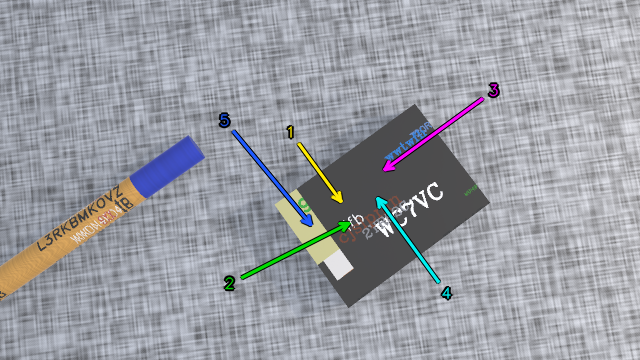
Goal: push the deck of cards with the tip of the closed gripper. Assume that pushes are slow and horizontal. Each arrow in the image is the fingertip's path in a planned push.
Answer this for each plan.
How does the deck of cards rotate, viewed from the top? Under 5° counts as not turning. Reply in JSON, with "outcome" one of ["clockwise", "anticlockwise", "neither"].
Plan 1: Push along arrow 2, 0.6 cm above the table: {"outcome": "neither"}
